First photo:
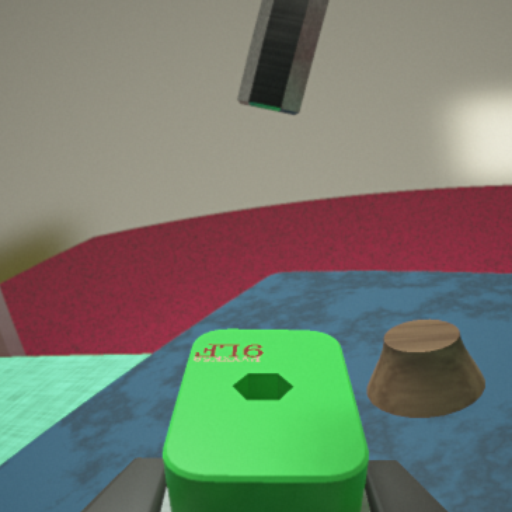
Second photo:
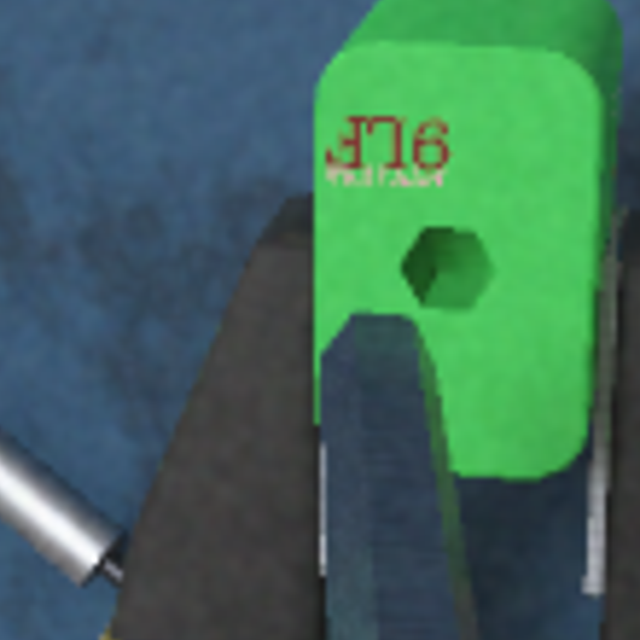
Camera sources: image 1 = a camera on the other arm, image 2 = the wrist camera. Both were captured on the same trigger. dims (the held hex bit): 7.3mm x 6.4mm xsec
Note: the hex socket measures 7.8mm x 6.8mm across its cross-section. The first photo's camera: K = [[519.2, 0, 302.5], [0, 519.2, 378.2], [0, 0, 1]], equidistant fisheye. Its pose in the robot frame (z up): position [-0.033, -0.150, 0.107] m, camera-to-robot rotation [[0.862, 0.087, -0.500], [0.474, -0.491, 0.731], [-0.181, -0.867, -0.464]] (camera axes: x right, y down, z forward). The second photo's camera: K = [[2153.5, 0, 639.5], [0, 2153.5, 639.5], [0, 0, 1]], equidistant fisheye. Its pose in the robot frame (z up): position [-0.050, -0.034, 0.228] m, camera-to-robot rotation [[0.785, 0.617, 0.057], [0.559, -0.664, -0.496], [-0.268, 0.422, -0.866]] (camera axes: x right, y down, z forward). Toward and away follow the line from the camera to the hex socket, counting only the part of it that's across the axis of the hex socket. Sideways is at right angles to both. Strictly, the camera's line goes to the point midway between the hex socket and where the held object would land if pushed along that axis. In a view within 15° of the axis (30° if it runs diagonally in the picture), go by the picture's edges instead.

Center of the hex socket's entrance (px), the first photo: (262, 386)
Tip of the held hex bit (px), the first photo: (267, 109)
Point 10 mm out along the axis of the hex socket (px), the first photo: (263, 312)
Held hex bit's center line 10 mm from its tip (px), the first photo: (287, 28)
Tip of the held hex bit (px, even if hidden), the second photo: (377, 358)
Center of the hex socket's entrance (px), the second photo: (447, 269)
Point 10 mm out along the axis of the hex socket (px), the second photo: (430, 313)
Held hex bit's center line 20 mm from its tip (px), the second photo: (390, 496)
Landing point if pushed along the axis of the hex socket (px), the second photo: (446, 201)
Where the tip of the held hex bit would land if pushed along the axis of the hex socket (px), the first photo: (261, 365)
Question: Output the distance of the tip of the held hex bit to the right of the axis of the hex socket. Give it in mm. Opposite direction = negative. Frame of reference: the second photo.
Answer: -2.1
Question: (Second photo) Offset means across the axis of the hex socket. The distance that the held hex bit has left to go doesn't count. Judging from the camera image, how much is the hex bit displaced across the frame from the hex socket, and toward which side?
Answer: 2.1 mm toward the left
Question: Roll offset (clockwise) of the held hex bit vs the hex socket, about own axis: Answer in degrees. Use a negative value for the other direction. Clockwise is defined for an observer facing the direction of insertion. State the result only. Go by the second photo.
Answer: 6
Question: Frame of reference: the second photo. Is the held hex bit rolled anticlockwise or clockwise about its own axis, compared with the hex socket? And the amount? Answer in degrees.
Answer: 6 deg clockwise
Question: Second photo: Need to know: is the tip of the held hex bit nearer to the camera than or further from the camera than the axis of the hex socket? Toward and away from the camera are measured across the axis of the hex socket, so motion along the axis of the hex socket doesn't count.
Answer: Nearer
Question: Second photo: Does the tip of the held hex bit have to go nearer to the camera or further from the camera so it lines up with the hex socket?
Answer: Further
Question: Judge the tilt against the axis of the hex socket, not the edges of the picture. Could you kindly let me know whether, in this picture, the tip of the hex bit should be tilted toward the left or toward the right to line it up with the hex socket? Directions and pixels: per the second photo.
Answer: The tip should be tilted toward the right.
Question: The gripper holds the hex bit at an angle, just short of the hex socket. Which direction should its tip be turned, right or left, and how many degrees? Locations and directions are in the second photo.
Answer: Right, 10 degrees
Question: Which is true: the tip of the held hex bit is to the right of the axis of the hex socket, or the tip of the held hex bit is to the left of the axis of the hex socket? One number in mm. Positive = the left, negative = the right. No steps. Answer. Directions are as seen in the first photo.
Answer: 0.2
